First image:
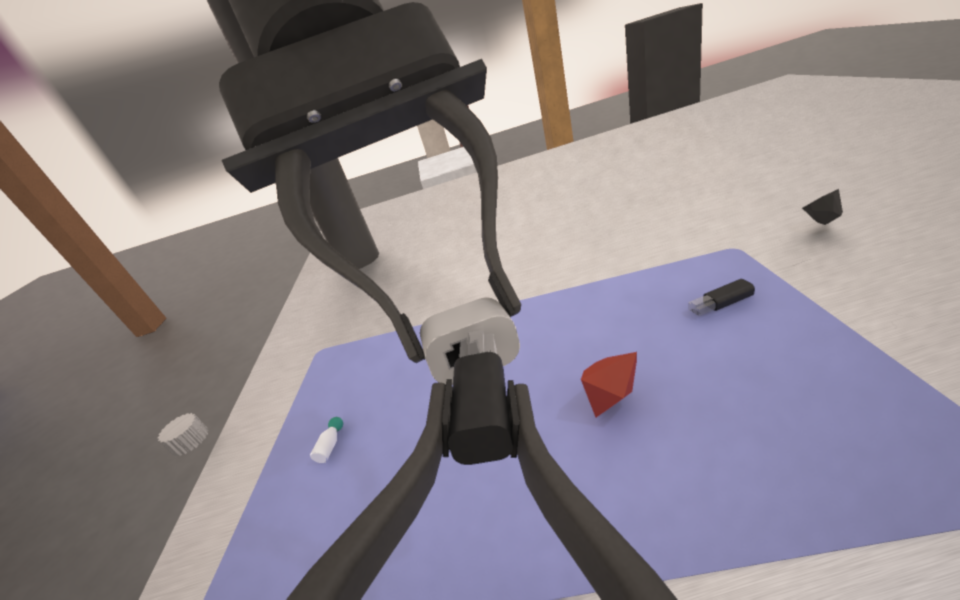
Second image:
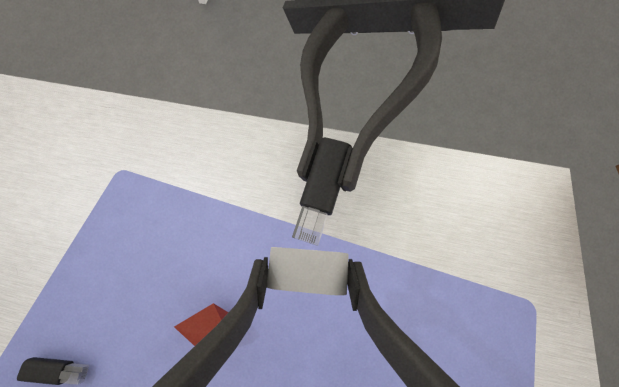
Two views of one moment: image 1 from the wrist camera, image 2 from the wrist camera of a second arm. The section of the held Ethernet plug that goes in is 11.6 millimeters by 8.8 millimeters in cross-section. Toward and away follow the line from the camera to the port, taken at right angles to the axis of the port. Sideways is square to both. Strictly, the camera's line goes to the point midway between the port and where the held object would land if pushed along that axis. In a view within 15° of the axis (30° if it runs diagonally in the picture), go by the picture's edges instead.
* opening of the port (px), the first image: (463, 354)
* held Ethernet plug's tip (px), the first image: (478, 343)
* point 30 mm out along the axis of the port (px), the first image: (484, 406)
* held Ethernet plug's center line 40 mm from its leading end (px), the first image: (480, 422)
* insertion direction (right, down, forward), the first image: [-0.25, -0.38, 0.89]
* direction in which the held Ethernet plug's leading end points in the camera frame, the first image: [-0.01, -0.41, 0.91]
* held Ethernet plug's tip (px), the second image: (305, 241)
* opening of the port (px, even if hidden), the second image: (318, 251)
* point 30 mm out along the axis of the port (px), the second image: (323, 188)
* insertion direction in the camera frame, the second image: [-0.08, 0.96, -0.25]
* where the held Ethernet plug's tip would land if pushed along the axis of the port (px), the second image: (304, 249)
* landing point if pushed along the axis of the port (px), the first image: (476, 338)
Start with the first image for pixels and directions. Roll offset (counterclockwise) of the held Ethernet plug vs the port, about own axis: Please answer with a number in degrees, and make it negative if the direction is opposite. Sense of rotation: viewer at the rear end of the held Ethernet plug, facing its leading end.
-3
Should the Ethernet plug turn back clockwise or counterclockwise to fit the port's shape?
counterclockwise
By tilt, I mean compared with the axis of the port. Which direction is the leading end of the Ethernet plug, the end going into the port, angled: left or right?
right
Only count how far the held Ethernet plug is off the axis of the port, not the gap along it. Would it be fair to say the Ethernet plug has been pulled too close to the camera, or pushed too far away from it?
pulled
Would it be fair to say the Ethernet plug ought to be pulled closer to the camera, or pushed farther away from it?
pushed
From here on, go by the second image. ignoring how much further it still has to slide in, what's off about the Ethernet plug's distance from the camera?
it's too close
